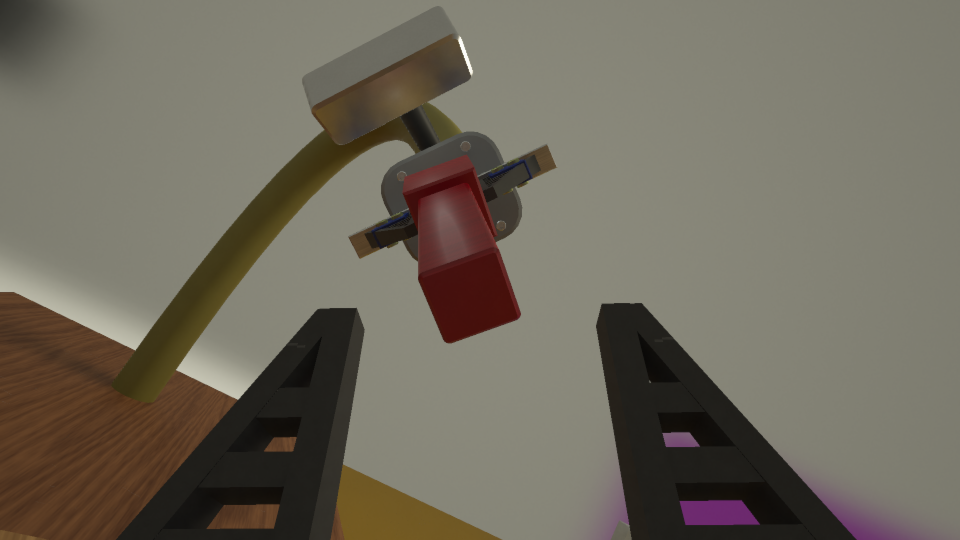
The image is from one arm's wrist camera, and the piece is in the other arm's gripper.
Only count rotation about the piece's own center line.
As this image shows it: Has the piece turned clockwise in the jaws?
yes
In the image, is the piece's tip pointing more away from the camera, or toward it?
toward
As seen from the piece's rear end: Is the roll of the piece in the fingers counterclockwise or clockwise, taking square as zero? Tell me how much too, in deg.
counterclockwise, 5°
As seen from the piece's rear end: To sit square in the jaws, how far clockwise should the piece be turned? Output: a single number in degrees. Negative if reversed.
5
